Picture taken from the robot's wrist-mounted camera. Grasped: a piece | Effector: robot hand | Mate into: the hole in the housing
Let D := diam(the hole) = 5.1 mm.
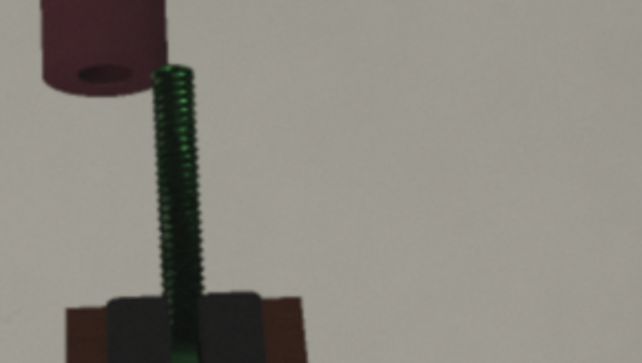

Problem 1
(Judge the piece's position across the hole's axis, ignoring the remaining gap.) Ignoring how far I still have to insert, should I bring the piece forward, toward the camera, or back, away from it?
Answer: I should bring it back.

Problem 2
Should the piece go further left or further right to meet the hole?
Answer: left
